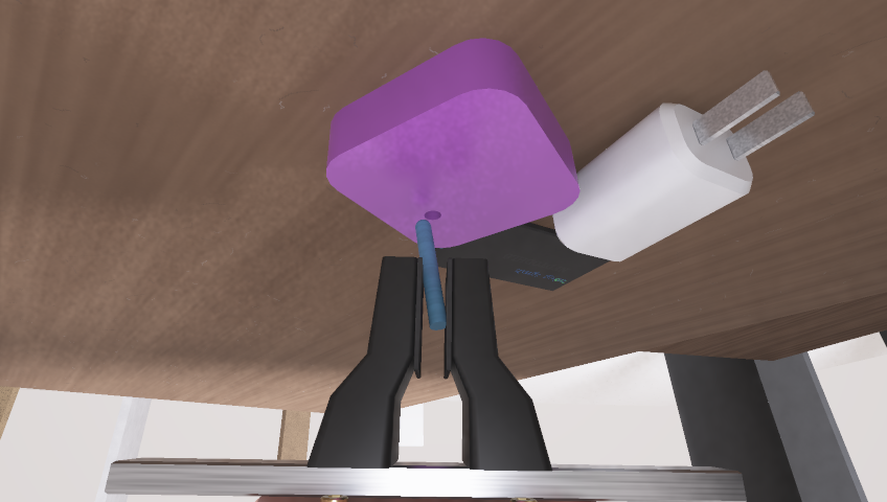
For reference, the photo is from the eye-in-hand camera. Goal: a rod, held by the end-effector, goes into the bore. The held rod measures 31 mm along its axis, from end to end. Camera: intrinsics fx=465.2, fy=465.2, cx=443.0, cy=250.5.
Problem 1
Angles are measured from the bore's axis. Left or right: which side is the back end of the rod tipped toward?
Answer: Right
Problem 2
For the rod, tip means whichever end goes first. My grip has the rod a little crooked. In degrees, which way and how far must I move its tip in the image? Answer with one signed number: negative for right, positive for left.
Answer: -6°
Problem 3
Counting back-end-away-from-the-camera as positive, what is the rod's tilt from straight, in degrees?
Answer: -8 degrees
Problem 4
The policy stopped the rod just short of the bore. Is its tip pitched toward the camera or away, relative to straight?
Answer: Its tip is pitched away from the camera.
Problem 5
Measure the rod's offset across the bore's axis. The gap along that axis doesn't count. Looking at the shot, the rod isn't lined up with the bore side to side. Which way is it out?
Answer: Left
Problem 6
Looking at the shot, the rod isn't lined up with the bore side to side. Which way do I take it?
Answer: Right
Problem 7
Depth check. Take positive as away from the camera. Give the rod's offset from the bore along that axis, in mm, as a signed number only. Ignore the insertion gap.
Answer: -1.5
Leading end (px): (422, 221)
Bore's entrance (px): (432, 215)
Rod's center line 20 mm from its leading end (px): (432, 284)
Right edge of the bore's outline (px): (441, 215)
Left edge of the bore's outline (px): (424, 215)
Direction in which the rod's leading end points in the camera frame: [-0.15, -0.80, 0.58]
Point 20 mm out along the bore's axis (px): (434, 282)
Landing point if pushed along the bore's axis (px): (422, 212)
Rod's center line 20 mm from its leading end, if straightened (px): (423, 290)
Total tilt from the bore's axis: 10 degrees
